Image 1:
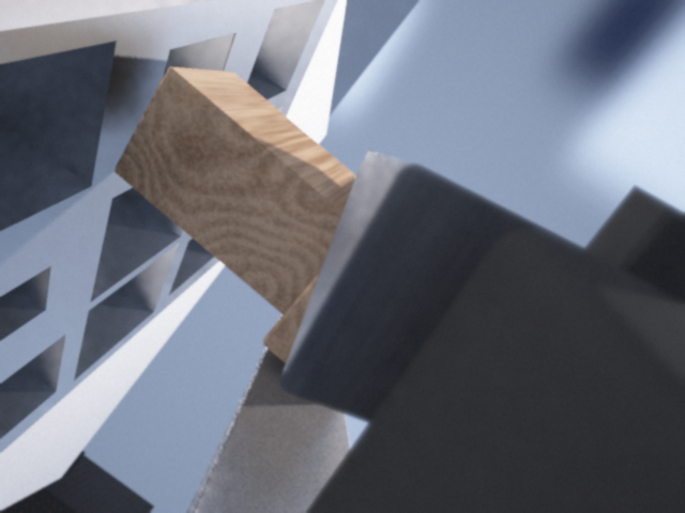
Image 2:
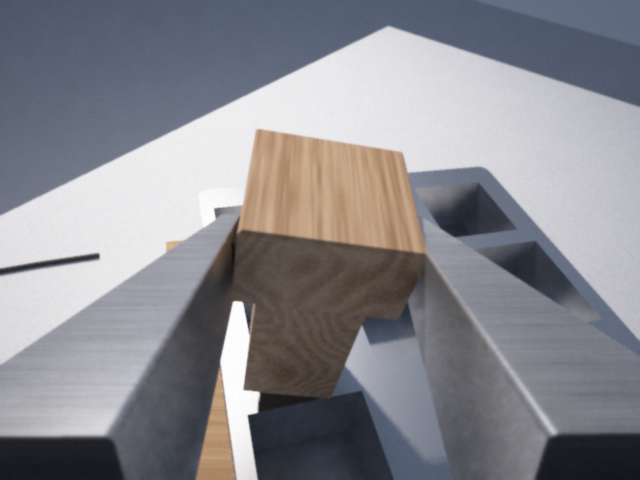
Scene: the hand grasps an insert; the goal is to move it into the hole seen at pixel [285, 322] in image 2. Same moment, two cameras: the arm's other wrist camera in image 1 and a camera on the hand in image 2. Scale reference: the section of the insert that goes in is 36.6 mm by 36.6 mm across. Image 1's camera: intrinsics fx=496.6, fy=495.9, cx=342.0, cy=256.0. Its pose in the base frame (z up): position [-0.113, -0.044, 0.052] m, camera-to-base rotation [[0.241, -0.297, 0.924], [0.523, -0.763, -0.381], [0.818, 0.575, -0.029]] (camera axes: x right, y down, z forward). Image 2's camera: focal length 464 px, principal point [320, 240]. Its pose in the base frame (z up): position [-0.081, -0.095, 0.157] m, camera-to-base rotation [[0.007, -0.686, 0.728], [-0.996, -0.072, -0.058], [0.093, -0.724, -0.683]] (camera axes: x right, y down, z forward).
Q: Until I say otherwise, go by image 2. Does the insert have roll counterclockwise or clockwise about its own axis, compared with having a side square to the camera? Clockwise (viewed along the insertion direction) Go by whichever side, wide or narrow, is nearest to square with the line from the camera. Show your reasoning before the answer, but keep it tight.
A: Across its tip, its midline runs from [249, 353] to [326, 360]
Square to the camera, that would run from [251, 347] to [326, 367]
So it's rolled about 10° counterclockwise
So: counterclockwise

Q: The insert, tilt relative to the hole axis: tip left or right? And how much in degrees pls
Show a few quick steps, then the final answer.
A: Tip at [288, 357]
50 mm back along its center line: [307, 284]
If it were straight, that would be at [294, 282]
The difference has a component of 13.0 px right
At about 2.73 px/mm, that's 13.0 / 2.73 = 4.8 mm
Its tail end leans asin(4.8 / 50) = 6° that way, so its tip points left
So: left, 6°

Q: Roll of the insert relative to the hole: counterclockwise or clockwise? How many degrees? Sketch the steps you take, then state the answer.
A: Across its tip, its midline runs from [249, 353] to [326, 360]
Matched to the hole, that would run from [249, 362] to [325, 352]
So it's rolled about 15° clockwise
So: clockwise, 15°

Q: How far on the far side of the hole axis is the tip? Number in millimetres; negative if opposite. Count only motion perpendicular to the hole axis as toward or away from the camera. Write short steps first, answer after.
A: Image 2: tip at [288, 357], hole at [285, 322]
Image 1: tip at [174, 116], hole at [192, 88]
Let g be the gap along the axis, d the offset away from image 2's camera, and s the offset to the right in image 2
s ≈ 2.6 mm
In image 2 it looks -14.9 mm out along the axis: 0.59 g + 0.8 d - 0.01 s = -14.9
In image 1 it looks 0.1 mm out along the axis: 0.9 g + 0.41 d + 0.12 s = 0.1
Solving: g = 12.4 mm, d = -27.7 mm
So: -27.7

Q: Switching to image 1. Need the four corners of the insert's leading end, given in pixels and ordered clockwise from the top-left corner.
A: [168, 68], [227, 72], [180, 152], [115, 165]

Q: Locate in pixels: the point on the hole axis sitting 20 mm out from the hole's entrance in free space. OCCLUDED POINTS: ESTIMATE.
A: [236, 119]

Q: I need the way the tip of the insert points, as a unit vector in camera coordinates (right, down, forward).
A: [-0.76, -0.65, 0.00]

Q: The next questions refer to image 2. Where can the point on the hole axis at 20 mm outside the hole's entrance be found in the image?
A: [287, 297]

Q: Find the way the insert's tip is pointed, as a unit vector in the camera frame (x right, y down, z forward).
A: [-0.19, 0.71, 0.68]

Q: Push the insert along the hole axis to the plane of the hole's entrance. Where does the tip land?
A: [287, 372]

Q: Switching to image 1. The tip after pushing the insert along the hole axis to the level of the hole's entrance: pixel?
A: [143, 94]
